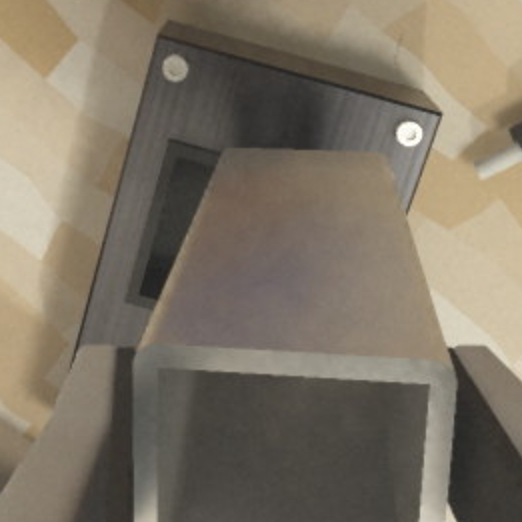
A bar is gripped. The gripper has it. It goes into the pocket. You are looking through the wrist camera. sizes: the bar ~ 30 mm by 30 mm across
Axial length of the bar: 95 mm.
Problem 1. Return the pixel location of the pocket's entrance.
(230, 247)
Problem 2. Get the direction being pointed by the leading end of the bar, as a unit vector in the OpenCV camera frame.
[0.15, -0.26, 0.95]
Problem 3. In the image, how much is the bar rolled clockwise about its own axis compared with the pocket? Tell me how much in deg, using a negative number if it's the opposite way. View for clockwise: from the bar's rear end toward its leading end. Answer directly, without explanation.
-15
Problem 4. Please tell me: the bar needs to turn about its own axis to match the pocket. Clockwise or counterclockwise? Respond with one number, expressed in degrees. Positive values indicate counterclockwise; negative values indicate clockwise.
-15
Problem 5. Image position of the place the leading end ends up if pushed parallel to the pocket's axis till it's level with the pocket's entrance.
(296, 194)
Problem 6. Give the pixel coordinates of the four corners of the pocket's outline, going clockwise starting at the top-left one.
(176, 156), (325, 197), (280, 335), (138, 294)
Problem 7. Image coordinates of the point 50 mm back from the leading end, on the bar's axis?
(295, 329)
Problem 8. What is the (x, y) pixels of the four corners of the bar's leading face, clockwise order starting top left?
(220, 147), (390, 152), (380, 313), (217, 304)
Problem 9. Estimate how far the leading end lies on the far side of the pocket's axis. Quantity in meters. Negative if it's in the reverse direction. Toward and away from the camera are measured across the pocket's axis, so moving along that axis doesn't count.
-0.0112
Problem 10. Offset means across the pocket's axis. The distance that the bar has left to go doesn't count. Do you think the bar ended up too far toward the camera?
Yes
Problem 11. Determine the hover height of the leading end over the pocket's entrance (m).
0.0253 m
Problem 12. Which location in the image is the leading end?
(301, 231)
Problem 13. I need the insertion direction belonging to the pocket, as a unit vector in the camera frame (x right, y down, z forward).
[0.09, -0.28, 0.95]
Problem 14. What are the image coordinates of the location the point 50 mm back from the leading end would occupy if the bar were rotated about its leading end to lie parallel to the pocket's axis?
(315, 338)
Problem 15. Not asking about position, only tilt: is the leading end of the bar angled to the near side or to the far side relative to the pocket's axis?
Far side
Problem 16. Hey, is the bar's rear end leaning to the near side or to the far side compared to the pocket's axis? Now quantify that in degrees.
Near side, 2 degrees
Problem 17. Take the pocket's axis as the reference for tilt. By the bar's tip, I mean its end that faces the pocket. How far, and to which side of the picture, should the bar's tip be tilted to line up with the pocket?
3° to the left
